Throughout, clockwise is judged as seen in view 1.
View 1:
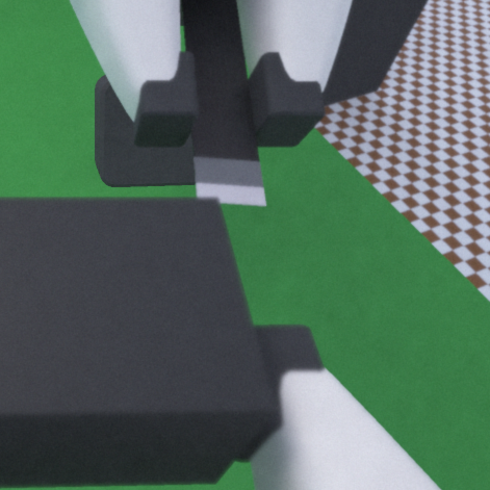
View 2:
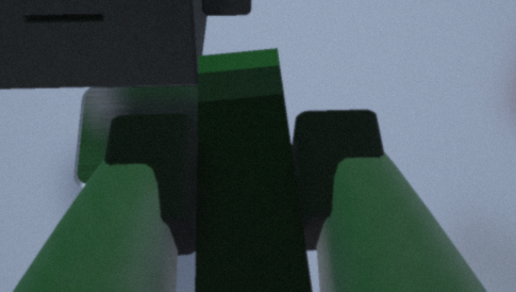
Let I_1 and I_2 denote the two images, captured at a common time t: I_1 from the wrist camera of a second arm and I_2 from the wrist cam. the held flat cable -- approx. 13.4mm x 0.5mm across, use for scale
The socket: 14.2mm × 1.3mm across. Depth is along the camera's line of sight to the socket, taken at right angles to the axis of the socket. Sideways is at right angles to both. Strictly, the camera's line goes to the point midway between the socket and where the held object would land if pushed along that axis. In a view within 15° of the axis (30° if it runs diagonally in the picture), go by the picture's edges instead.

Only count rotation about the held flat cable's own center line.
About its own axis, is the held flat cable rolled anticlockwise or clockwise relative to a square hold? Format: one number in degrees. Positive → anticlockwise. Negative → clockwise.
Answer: -4

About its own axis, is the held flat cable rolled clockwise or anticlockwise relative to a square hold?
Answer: clockwise
